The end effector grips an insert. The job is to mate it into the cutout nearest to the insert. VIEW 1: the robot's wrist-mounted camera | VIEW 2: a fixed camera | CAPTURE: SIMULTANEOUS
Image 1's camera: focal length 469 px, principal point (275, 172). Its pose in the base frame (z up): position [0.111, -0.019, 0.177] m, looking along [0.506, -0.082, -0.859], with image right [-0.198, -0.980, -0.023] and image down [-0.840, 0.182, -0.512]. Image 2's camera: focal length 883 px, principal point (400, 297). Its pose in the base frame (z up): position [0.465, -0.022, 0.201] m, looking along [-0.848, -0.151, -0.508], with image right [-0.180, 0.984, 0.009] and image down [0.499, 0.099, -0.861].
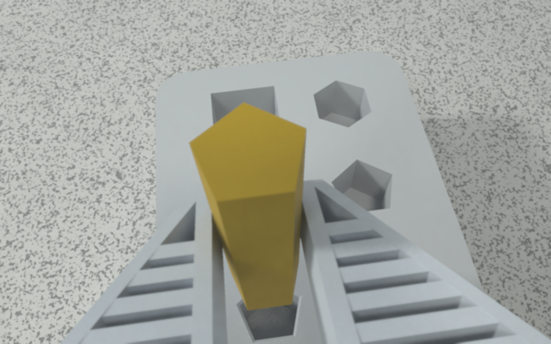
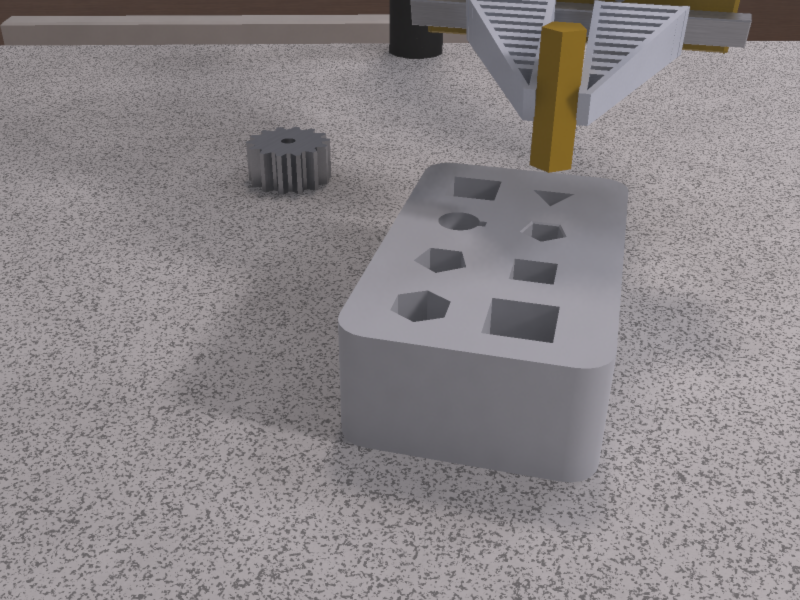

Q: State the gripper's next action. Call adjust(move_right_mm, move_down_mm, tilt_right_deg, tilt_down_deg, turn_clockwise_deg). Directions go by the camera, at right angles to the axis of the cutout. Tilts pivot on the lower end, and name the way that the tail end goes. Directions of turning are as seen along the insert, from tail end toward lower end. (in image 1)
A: adjust(0.1, 0.1, 0, 0, 0)

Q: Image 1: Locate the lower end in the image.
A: (266, 277)

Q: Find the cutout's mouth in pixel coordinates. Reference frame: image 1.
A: (270, 310)

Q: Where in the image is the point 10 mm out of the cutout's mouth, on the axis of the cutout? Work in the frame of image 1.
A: (269, 300)

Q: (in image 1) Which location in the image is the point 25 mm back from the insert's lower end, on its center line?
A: (260, 233)

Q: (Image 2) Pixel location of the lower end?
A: (550, 164)

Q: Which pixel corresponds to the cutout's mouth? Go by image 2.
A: (543, 230)

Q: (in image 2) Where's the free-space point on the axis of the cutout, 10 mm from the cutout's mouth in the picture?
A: (546, 208)

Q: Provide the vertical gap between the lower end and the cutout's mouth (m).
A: 0.028

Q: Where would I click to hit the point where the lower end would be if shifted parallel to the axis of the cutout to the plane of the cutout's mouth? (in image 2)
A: (544, 231)

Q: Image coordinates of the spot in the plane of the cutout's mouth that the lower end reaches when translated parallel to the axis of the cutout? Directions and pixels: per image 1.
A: (270, 310)
